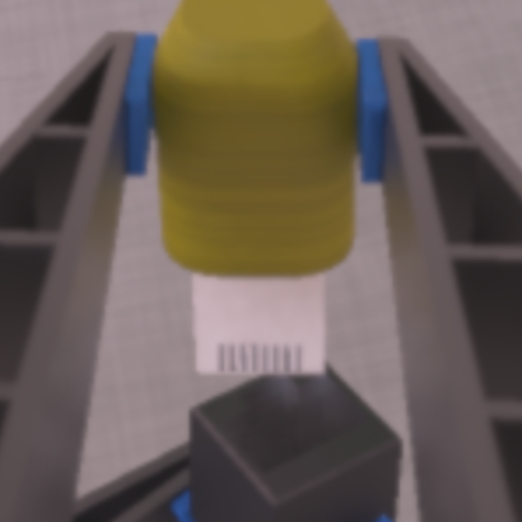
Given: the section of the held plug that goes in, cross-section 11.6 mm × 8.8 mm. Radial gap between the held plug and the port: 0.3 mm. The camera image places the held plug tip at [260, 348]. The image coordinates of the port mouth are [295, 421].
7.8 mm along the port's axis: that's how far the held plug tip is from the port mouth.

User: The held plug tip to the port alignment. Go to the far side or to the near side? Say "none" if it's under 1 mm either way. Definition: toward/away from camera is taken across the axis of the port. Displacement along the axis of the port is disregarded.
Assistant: near side
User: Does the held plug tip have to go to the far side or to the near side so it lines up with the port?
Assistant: near side
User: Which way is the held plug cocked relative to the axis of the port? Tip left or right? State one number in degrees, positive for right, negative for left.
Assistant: 2
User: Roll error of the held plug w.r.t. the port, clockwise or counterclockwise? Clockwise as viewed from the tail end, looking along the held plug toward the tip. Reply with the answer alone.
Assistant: clockwise
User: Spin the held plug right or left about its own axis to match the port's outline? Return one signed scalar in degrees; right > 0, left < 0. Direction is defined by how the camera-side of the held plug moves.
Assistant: 35
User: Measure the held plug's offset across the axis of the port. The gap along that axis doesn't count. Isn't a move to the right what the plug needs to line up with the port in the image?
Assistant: Yes
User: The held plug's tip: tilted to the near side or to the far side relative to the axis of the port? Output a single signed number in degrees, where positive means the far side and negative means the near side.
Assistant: 1
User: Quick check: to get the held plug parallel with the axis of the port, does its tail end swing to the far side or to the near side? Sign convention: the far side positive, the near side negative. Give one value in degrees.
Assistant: 1
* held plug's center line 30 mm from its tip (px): [254, 96]
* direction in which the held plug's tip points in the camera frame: [0.06, 0.81, 0.59]
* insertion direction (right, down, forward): [0.02, 0.82, 0.57]
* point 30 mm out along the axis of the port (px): [306, 177]
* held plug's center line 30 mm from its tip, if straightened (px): [267, 91]
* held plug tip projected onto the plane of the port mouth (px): [259, 406]
